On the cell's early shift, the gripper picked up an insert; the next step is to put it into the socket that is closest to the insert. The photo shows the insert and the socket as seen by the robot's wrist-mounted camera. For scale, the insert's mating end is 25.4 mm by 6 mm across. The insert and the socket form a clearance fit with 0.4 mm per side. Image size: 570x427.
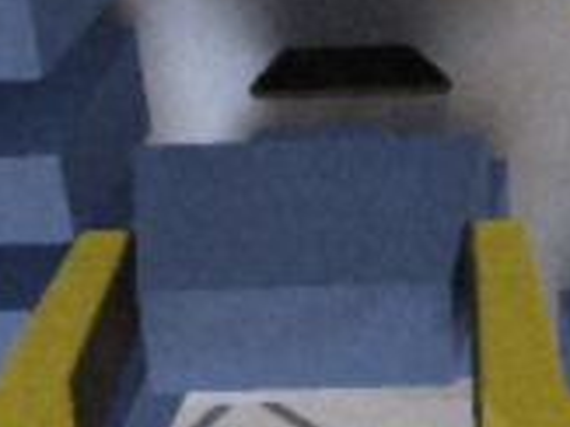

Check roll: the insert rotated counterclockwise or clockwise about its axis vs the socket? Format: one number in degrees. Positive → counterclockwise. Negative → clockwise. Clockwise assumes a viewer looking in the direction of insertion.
0
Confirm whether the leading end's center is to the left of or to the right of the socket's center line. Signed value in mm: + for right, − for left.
-2.9
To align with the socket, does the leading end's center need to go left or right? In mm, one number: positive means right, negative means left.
+2.9
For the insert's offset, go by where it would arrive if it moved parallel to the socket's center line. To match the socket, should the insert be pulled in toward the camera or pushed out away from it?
Pulled in
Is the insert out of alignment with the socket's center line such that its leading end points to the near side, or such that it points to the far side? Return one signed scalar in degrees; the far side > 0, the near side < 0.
+5
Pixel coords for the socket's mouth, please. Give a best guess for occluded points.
[349, 71]
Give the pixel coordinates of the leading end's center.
[320, 143]
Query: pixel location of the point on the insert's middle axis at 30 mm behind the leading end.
[302, 298]
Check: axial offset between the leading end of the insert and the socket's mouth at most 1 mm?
no
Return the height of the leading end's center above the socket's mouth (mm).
10.3 mm
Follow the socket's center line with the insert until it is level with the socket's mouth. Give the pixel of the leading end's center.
[325, 94]
